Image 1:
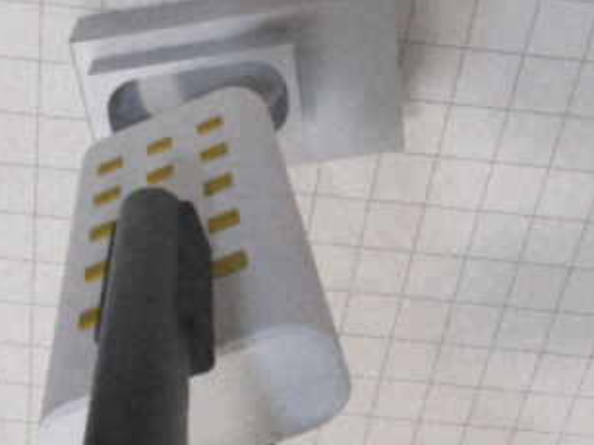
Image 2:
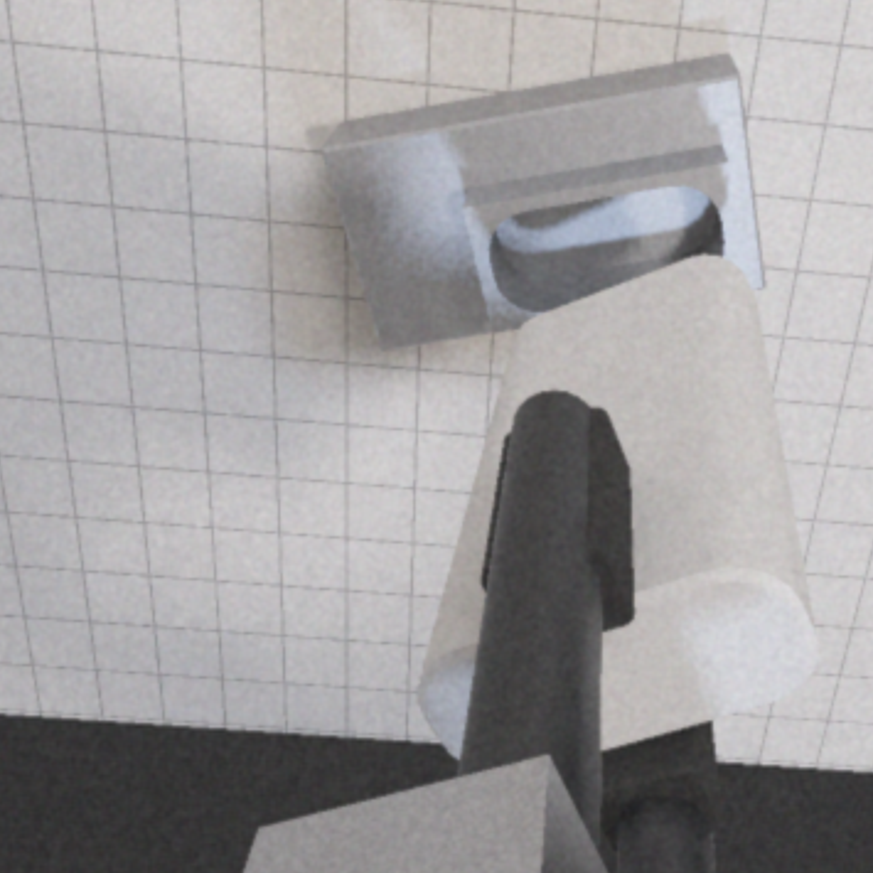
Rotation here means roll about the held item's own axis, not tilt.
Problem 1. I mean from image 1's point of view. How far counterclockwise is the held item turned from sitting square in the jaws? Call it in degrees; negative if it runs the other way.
4
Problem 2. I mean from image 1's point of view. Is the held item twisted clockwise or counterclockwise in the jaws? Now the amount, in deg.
counterclockwise, 4°
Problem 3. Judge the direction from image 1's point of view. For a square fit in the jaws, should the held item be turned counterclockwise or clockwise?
clockwise
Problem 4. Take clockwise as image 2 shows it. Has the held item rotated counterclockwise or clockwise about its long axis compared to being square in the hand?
counterclockwise
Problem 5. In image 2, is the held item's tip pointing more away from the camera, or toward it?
away
